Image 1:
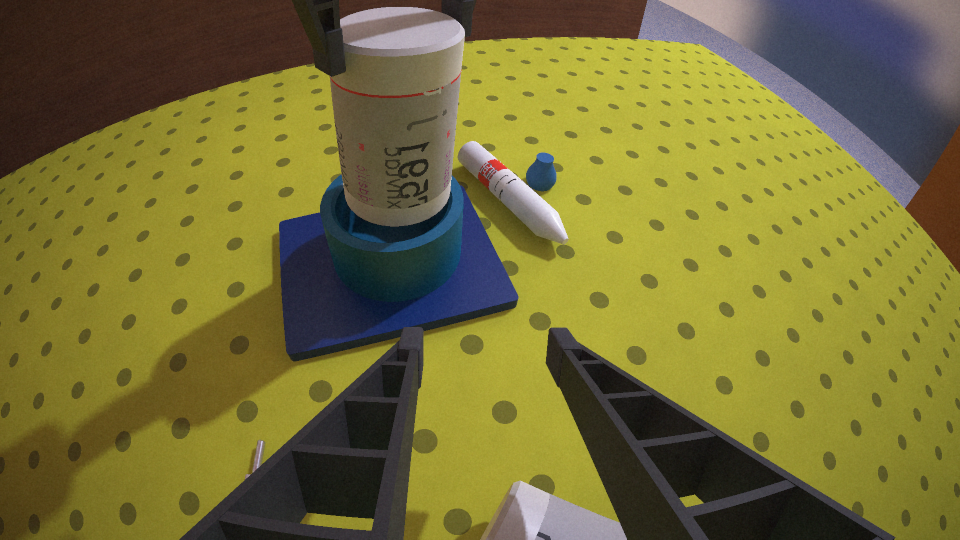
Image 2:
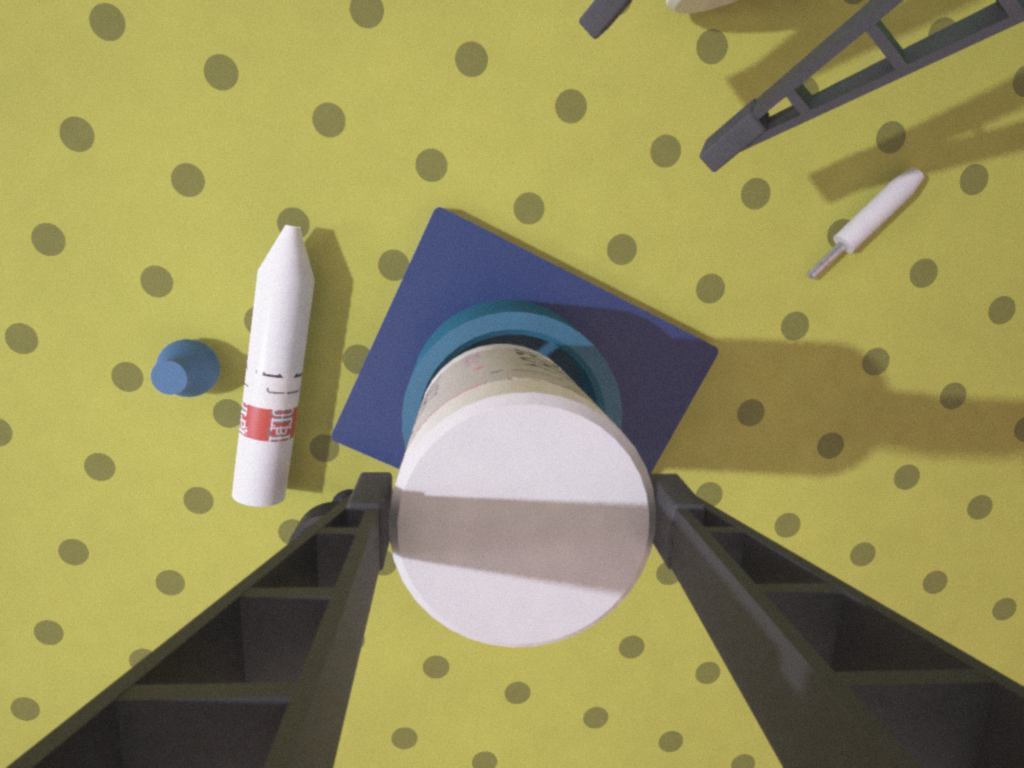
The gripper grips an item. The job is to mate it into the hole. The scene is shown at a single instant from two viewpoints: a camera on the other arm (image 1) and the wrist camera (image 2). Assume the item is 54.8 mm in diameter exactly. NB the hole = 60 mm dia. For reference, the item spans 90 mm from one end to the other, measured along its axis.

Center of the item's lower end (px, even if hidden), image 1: (397, 190)
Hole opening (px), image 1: (391, 198)
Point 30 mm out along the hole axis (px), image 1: (386, 150)
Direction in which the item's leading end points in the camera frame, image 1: [-0.11, 0.61, 0.79]
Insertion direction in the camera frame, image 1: [-0.07, 0.64, 0.76]
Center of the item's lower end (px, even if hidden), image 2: (501, 424)
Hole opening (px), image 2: (513, 422)
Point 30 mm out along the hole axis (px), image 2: (520, 451)
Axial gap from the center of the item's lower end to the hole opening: 2.9 mm
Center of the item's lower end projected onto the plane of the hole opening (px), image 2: (500, 421)
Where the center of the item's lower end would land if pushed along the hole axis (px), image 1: (397, 195)
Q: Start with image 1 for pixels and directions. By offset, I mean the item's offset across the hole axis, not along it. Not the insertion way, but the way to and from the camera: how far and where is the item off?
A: 2.3 mm too far from the camera
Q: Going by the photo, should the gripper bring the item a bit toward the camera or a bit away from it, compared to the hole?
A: A bit toward the camera, 2.3 mm.
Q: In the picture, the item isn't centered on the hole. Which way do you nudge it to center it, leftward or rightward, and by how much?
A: Leftward, 3.7 mm
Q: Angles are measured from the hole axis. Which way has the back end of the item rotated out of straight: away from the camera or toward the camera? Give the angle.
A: Toward the camera, 3°
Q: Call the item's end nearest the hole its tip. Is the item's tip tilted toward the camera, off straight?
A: No.
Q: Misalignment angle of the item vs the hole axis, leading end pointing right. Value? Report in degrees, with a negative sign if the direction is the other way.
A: -2
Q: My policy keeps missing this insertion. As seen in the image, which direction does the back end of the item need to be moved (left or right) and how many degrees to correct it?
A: Left, 2 degrees
